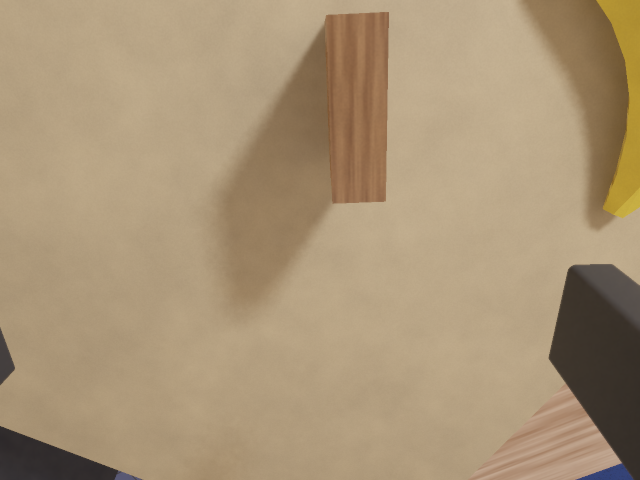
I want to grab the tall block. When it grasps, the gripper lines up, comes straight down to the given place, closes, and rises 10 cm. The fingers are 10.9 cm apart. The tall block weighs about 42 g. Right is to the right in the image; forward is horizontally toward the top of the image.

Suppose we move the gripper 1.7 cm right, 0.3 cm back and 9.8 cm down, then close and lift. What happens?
It's held firmly, and lifts cleanly.

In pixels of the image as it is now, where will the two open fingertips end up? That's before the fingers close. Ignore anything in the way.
(204, 188) and (480, 181)

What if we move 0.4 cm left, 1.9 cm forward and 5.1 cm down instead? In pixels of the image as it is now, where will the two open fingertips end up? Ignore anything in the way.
(83, 163) and (470, 153)

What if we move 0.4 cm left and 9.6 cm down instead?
(150, 183) and (430, 176)

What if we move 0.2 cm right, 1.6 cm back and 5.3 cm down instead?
(129, 270) and (472, 263)

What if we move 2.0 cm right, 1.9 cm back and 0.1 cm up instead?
(119, 400) and (634, 391)
